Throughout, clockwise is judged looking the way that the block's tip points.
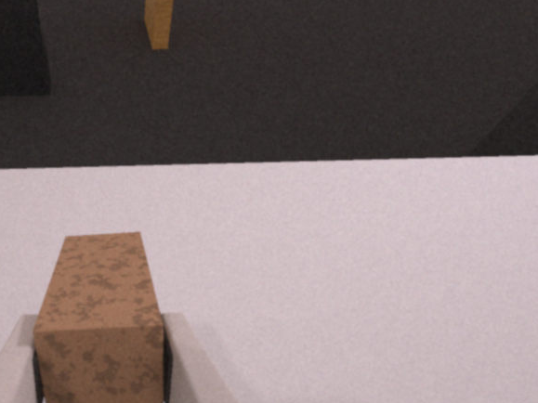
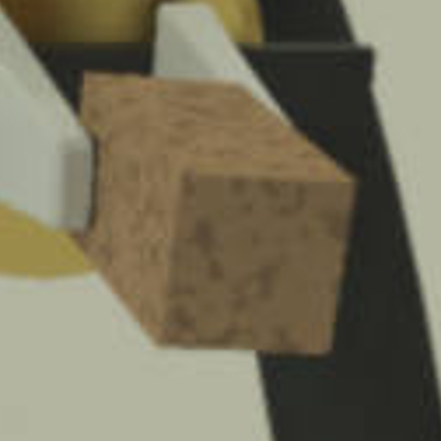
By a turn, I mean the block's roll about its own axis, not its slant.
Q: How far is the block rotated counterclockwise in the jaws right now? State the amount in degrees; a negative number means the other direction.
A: +4
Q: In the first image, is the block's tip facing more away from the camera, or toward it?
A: away
